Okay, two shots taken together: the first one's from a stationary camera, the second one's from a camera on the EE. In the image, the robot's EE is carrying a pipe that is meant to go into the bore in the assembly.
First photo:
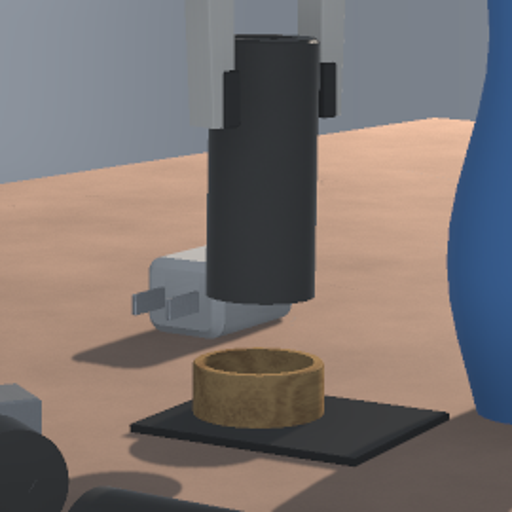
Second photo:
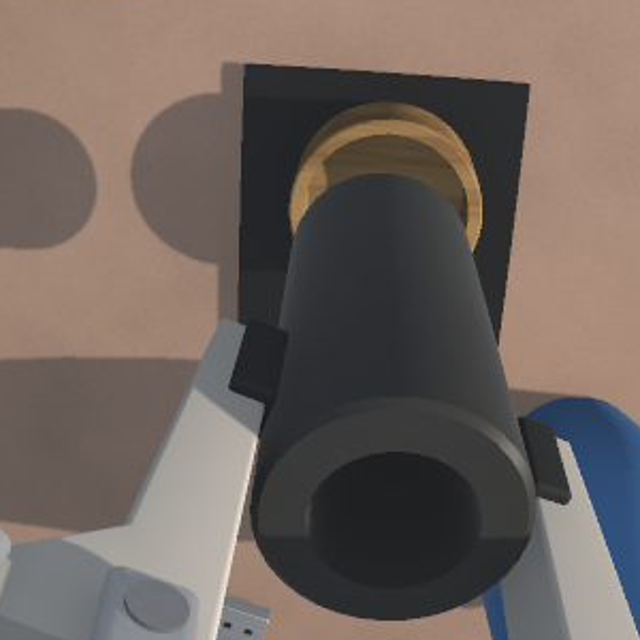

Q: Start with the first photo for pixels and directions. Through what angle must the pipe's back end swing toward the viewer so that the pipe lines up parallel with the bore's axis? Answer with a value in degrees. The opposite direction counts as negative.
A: 1.0

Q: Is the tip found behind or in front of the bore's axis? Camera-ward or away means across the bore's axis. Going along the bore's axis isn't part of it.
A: In front

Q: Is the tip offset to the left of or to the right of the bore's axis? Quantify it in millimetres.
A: 0 mm

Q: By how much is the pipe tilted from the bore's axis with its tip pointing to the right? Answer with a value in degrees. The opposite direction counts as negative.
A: -1.1
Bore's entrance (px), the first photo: [258, 361]
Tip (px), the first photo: [260, 294]
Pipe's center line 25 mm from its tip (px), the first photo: [261, 199]
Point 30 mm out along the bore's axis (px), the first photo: [258, 247]
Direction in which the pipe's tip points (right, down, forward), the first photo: [-0.02, 1.00, 0.07]
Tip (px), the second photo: [380, 257]
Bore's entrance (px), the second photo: [385, 214]
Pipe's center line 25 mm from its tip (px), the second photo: [384, 329]
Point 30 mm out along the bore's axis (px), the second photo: [385, 283]
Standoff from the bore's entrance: 18 mm
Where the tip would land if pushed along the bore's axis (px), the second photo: [381, 219]
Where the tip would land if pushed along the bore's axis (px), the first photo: [260, 362]
